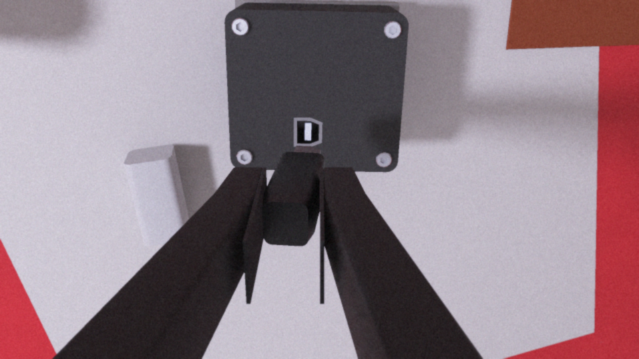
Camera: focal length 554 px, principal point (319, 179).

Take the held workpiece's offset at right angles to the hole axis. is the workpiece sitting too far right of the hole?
yes
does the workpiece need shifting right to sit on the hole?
no
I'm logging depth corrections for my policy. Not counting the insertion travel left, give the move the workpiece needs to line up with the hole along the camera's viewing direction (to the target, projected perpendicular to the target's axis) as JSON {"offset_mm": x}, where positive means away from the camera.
{"offset_mm": 2.7}
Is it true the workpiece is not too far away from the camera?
Yes
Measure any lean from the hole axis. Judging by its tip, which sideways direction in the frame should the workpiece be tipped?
Left
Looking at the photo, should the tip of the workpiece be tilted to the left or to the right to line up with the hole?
To the left.
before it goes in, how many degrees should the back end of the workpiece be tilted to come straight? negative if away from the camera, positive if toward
+2.7°
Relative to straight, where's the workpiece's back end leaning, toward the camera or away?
It's leaning away from the camera.
